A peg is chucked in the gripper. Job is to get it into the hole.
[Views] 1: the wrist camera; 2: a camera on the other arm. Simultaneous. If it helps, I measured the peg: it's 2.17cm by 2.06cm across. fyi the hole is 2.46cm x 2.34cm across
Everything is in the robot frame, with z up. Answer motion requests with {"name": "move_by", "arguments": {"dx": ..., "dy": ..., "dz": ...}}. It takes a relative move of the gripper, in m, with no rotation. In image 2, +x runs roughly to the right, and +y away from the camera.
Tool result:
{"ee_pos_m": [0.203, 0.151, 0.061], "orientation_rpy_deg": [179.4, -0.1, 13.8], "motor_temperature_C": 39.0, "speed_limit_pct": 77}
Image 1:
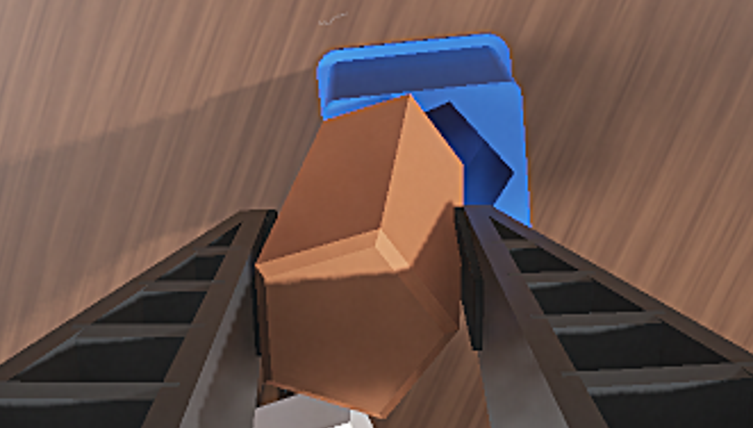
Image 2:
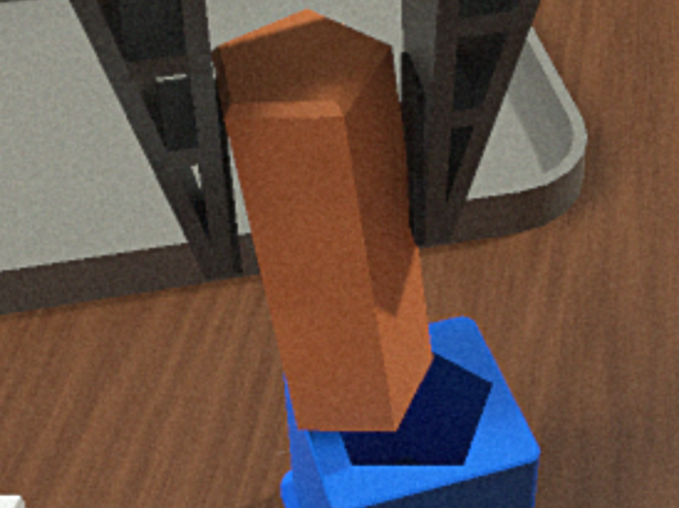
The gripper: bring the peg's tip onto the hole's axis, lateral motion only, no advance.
{"name": "move_by", "arguments": {"dx": 0.007, "dy": -0.002, "dz": 0.000}}
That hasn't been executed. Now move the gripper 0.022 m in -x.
{"name": "move_by", "arguments": {"dx": -0.022, "dy": 0.000, "dz": 0.000}}
